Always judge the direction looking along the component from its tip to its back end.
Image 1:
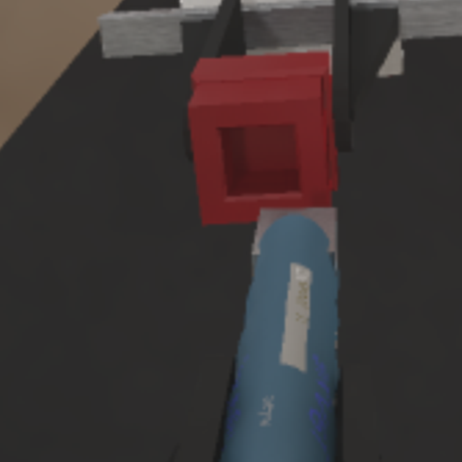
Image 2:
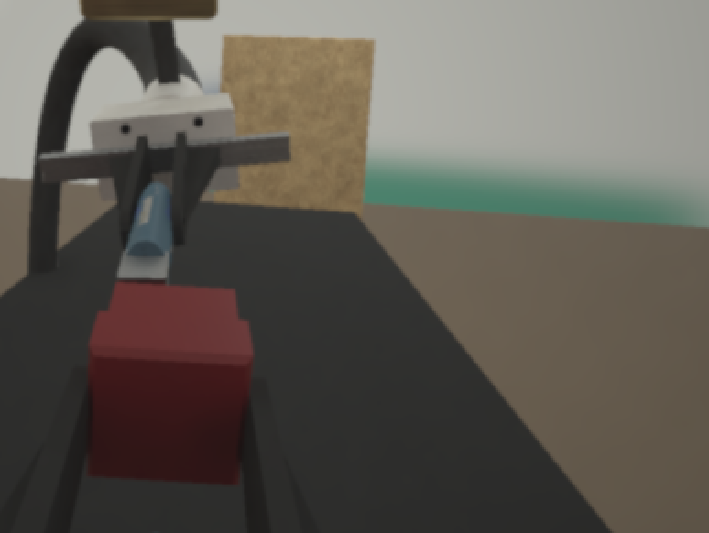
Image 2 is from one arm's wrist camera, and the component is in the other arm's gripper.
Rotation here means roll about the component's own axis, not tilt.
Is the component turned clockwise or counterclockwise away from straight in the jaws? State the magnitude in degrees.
Clockwise, 7 deg
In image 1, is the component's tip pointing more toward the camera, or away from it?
Away
